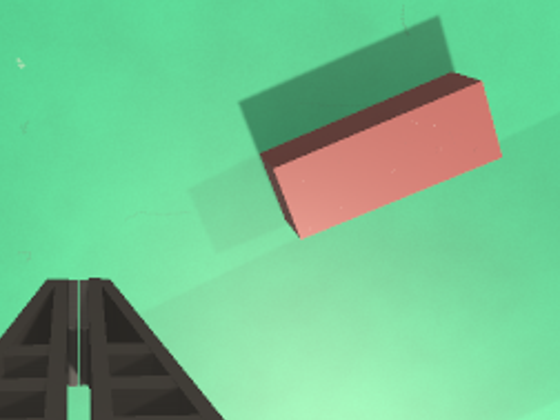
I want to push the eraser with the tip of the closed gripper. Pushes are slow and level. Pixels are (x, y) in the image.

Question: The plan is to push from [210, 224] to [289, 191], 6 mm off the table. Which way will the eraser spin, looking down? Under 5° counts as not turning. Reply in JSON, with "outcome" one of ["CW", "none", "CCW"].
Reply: {"outcome": "none"}
